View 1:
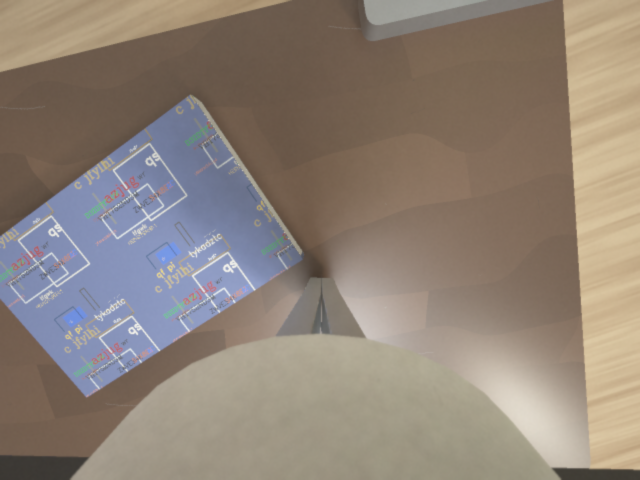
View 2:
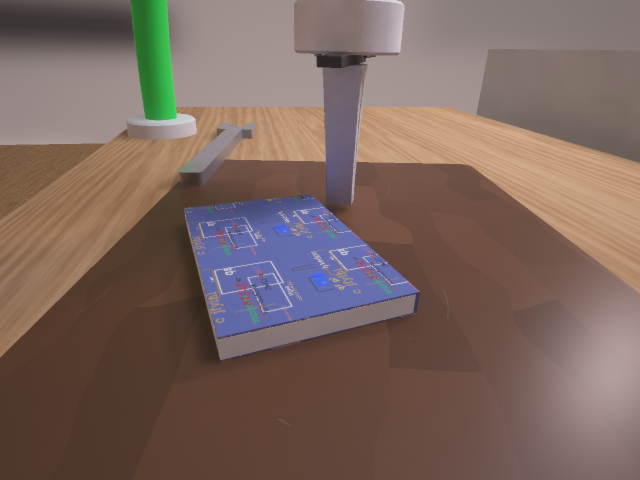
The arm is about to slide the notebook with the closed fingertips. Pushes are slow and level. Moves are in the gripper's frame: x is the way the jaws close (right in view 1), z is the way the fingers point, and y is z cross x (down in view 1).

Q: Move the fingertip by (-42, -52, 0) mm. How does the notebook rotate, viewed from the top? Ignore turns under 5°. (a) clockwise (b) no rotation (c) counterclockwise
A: c

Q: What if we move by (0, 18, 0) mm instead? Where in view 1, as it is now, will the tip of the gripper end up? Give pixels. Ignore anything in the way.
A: (320, 326)

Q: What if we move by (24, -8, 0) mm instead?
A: (367, 282)
